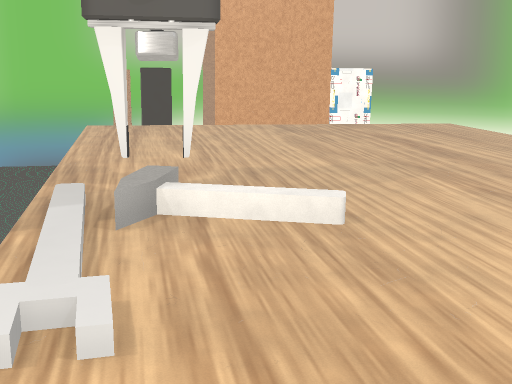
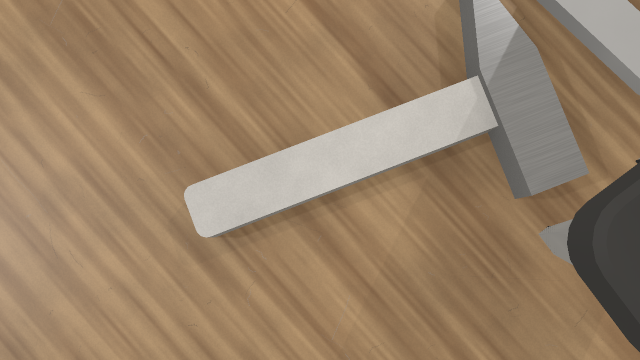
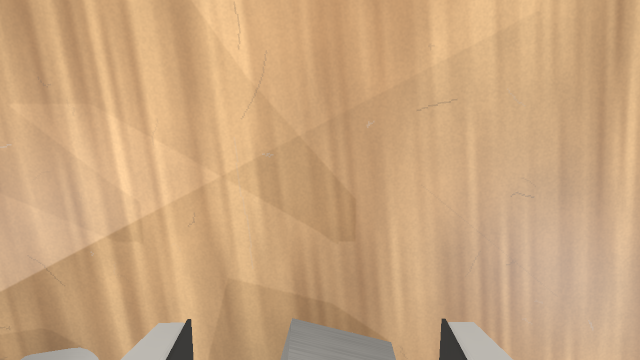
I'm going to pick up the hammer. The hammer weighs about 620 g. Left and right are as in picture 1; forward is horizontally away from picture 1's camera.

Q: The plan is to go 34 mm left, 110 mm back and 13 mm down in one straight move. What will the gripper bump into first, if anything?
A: The hammer
